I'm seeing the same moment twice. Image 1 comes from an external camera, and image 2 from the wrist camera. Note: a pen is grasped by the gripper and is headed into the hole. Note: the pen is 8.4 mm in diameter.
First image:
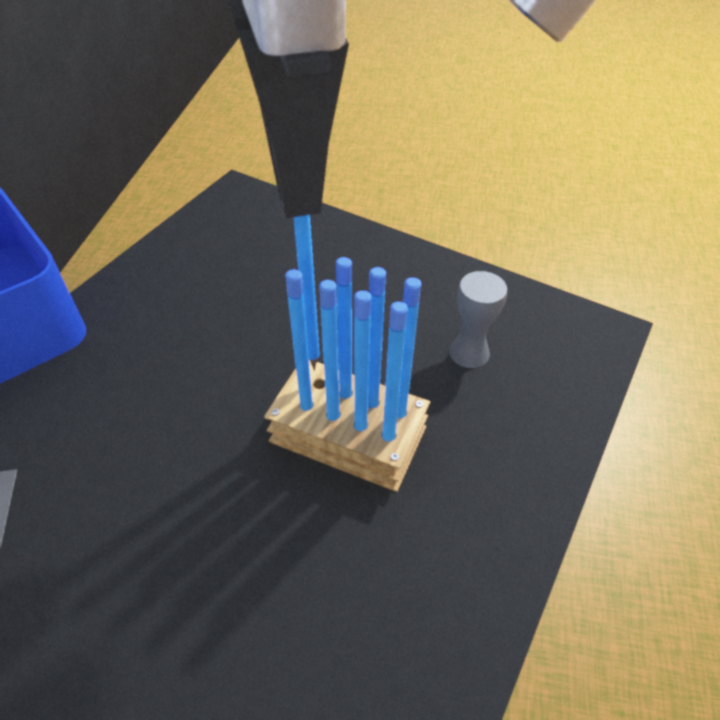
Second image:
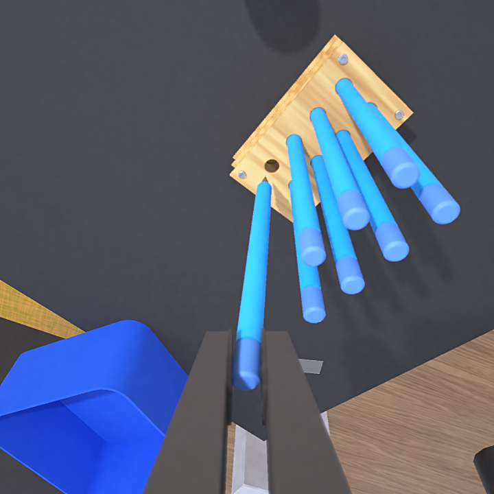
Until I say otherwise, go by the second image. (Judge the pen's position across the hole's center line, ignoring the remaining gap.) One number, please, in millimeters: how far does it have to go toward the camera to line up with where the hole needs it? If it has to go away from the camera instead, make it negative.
+2 mm
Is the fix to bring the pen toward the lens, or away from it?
Toward the lens, 2 mm.
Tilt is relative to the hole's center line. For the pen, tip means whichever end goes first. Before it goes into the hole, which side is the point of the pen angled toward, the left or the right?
It's angled toward the right.
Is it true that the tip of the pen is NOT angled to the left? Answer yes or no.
yes
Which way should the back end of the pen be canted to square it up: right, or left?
It should be canted right.
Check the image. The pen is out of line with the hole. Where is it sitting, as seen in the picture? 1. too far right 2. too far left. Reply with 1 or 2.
2
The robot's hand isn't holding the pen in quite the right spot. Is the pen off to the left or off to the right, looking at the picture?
It's off to the left.
